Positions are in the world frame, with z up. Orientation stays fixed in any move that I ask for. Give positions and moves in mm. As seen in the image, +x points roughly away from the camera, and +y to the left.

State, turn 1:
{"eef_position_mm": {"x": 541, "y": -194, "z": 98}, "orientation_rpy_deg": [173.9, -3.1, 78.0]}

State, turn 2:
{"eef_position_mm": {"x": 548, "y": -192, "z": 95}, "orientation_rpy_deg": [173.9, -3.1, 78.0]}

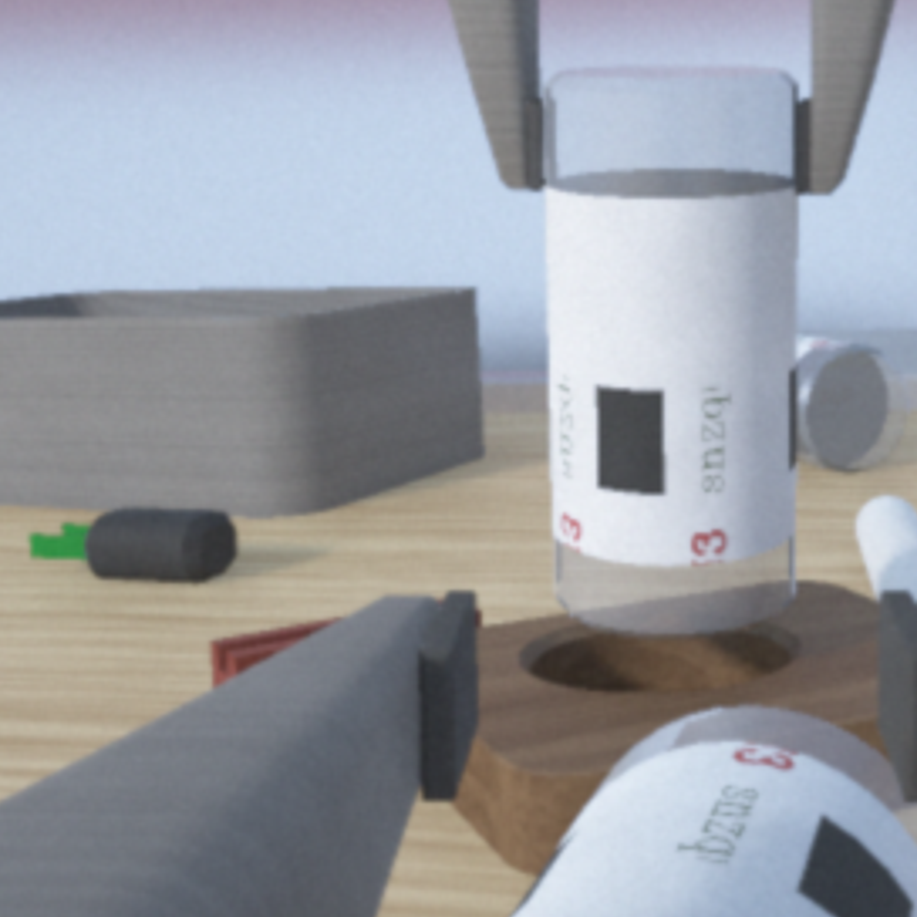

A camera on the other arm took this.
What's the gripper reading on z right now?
95 mm
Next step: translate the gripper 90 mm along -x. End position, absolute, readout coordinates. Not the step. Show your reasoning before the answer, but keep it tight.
Now at {"x": 548, "y": -192, "z": 95}
Move by {"x": -90, "y": 0, "z": 0}
x: 548 - 90 = 458
y: -192 + 0 = -192
z: 95 + 0 = 95
Answer: {"x": 458, "y": -192, "z": 95}
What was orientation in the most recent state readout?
[173.9, -3.1, 78.0]
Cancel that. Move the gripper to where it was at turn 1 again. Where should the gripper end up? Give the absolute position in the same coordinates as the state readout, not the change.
{"x": 541, "y": -194, "z": 98}
